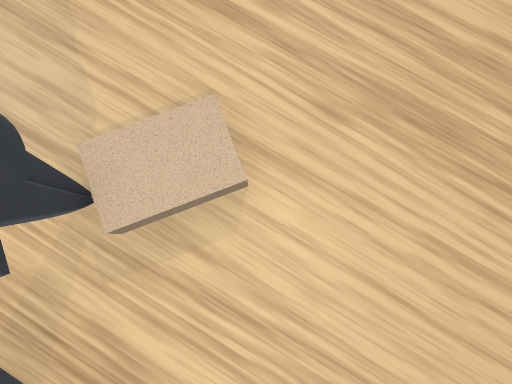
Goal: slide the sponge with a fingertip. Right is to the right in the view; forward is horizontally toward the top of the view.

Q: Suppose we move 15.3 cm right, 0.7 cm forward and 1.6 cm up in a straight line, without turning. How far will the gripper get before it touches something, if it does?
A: About 1.0 cm
